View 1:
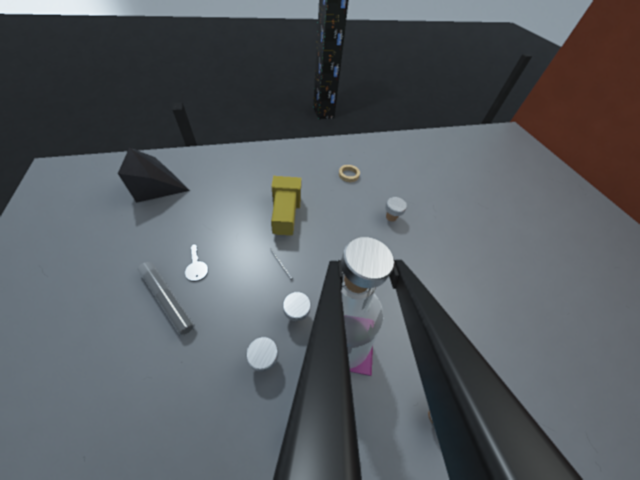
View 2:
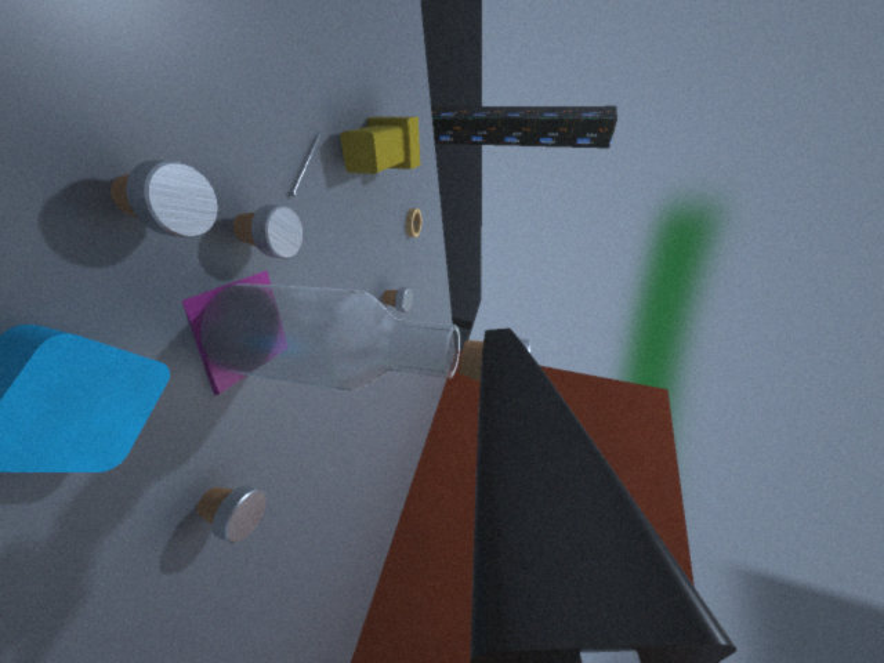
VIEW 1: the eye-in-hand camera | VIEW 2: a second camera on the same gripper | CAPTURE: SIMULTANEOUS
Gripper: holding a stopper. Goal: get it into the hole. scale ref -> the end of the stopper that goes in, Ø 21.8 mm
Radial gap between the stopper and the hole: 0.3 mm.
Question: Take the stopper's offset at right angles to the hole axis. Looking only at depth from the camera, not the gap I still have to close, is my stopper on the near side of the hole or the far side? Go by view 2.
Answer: It's on the near side.
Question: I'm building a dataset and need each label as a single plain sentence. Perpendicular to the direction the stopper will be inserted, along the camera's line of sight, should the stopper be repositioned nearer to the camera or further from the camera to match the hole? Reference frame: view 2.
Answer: It should be repositioned further from the camera.
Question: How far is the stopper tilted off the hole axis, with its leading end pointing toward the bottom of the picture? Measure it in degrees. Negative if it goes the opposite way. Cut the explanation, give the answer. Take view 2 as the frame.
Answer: -7
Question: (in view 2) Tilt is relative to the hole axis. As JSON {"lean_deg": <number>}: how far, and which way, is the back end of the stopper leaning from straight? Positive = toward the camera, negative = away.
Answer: {"lean_deg": -6}
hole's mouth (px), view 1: (356,280)
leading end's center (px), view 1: (356,281)
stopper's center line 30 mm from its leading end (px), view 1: (369,257)
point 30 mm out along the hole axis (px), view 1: (361,257)
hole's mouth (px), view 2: (453,351)
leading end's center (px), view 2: (463,356)
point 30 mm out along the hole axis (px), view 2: (511,358)
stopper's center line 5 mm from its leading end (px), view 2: (472,358)
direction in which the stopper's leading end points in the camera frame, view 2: [-0.96, -0.21, 0.20]
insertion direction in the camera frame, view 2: [-0.95, -0.09, 0.29]
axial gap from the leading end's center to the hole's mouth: 0.6 cm
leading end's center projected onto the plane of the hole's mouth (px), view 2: (450,355)
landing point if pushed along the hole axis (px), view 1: (355,286)
